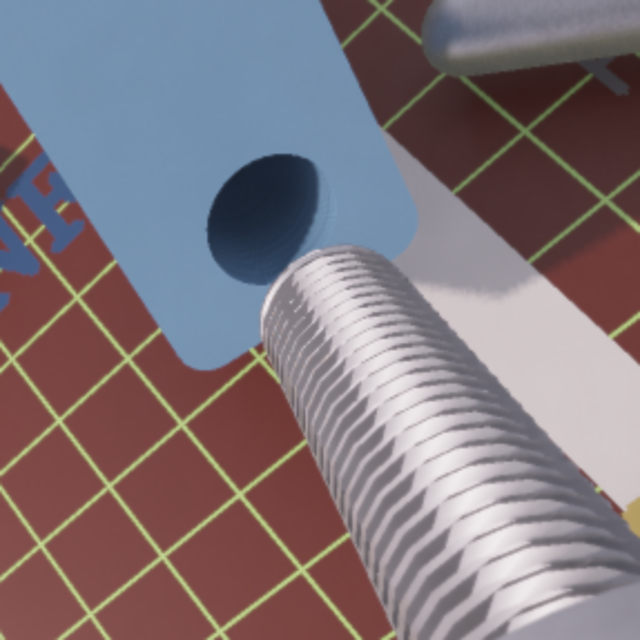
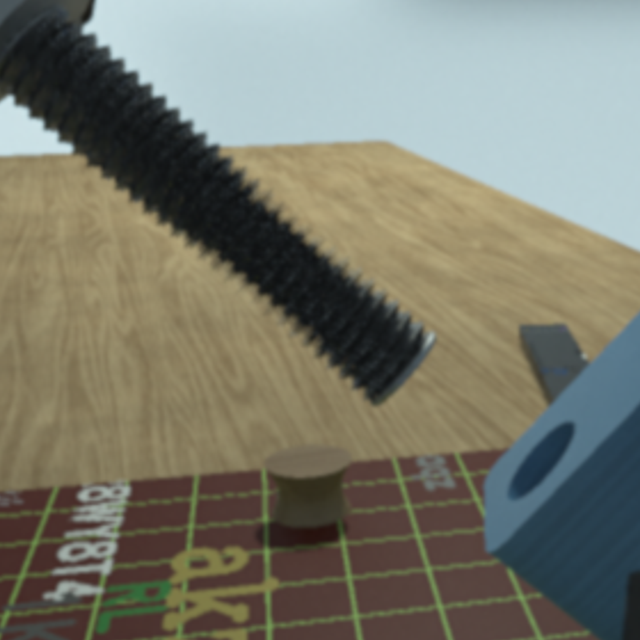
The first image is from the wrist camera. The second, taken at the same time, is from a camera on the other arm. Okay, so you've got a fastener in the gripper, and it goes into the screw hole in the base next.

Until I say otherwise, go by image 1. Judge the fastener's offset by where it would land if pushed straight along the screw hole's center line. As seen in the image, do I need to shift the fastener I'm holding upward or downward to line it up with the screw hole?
upward

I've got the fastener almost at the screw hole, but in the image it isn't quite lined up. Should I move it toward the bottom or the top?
top

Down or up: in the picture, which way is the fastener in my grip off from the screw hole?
down

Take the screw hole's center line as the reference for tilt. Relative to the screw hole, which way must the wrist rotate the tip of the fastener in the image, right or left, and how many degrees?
Left, 1.9 degrees

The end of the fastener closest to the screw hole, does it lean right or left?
It leans right.

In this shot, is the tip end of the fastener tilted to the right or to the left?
It's tilted to the right.

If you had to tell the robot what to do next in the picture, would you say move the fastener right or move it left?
I'd say move it left.

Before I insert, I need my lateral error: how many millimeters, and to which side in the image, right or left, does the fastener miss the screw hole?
2 mm, right

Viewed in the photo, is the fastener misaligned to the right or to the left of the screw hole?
Right
